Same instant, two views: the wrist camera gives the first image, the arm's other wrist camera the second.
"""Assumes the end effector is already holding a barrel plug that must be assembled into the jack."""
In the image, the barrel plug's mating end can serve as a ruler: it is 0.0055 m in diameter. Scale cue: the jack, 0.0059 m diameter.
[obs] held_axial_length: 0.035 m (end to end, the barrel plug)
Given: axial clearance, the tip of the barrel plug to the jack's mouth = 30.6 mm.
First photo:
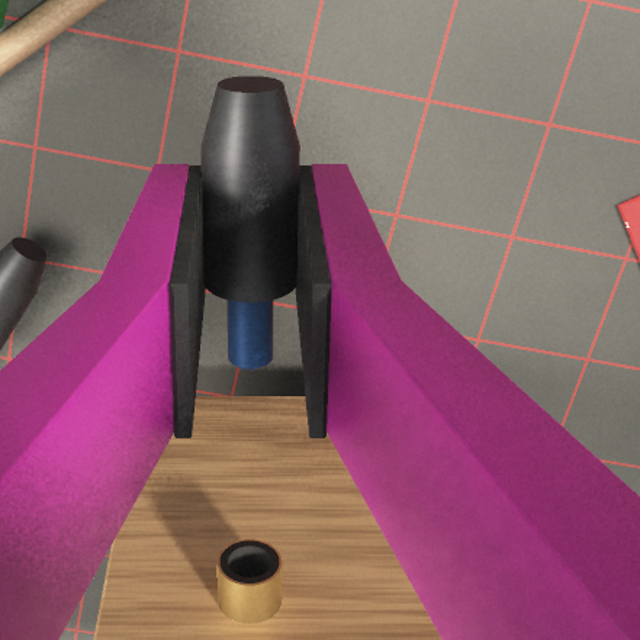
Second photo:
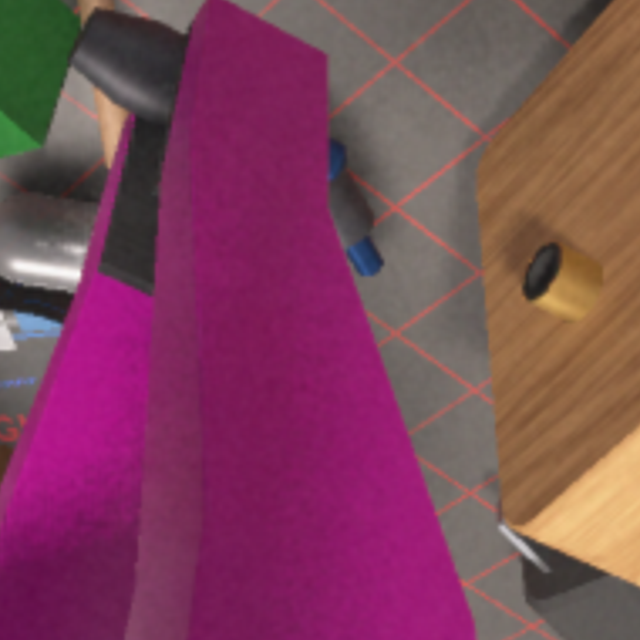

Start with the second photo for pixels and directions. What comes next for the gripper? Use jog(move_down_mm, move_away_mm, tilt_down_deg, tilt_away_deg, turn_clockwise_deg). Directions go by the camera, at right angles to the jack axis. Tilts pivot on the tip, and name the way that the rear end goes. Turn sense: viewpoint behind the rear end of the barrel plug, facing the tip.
jog(0.1, 0.1, 0, 0, 0)
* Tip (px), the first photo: (250, 362)
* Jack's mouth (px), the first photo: (249, 561)
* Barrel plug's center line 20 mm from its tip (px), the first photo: (250, 209)
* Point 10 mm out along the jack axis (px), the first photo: (249, 500)
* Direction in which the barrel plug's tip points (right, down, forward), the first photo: [0.00, 0.93, 0.38]
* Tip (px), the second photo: (338, 166)
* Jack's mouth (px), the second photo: (541, 271)
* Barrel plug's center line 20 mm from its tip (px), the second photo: (194, 92)
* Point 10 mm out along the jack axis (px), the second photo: (477, 238)
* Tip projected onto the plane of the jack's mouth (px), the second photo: (542, 271)
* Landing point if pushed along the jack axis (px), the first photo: (250, 562)
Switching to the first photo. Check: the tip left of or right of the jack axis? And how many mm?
0.1 mm right
